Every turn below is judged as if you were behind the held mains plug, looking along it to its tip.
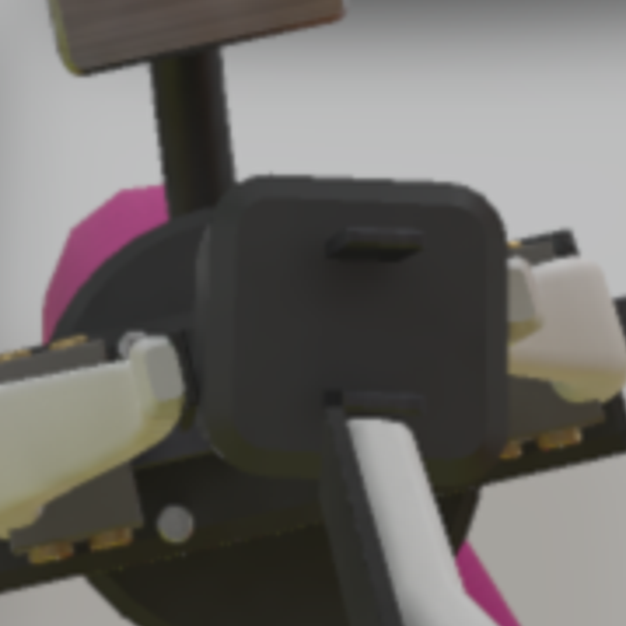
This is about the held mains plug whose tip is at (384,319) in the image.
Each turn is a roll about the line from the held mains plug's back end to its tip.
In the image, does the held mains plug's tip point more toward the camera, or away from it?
Toward
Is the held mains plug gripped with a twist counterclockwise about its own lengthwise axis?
Yes
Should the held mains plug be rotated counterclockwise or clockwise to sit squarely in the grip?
Clockwise
